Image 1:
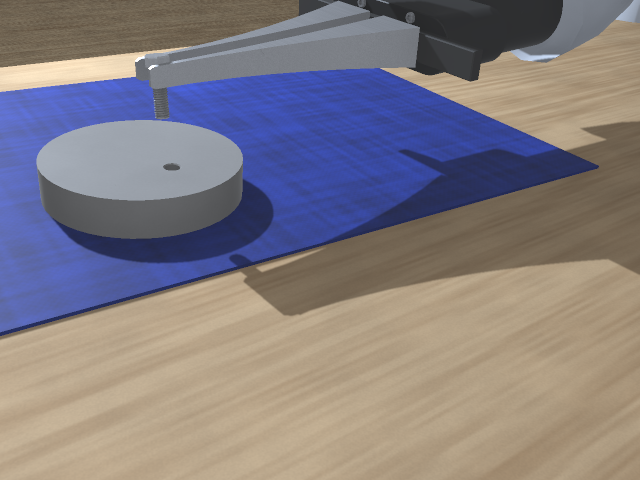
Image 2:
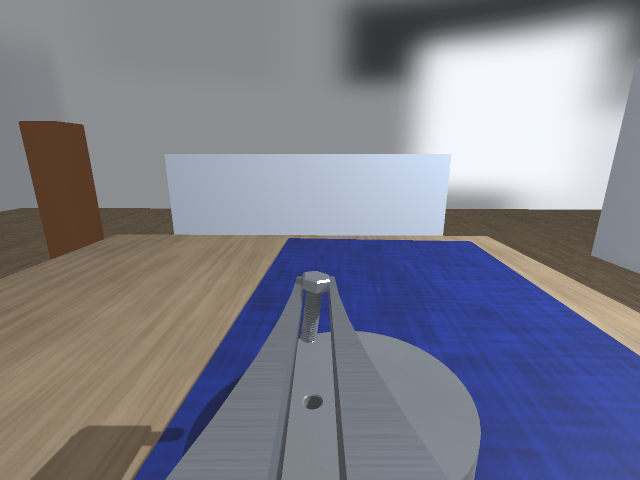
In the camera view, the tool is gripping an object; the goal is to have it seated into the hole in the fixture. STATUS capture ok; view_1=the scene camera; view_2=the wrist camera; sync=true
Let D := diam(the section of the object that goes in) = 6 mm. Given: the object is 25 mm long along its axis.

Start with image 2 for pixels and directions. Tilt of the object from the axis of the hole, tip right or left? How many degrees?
Left, 7°
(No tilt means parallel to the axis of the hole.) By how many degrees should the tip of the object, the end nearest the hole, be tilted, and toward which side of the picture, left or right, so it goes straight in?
7° to the right
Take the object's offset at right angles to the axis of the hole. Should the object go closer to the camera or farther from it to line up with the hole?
Closer
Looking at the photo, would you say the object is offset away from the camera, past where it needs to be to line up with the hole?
Yes
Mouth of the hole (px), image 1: (172, 166)
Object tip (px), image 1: (162, 117)
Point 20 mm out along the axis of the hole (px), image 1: (171, 122)
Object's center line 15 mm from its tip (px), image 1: (159, 80)
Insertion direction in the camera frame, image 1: [-0.08, 0.87, 0.49]
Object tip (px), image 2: (308, 338)
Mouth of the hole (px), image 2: (312, 401)
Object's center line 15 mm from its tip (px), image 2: (313, 301)
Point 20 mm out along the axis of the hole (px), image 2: (312, 354)
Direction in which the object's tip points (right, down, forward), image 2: [-0.13, 0.96, 0.26]
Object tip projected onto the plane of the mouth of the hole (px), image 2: (308, 392)
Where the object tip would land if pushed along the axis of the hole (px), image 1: (164, 170)
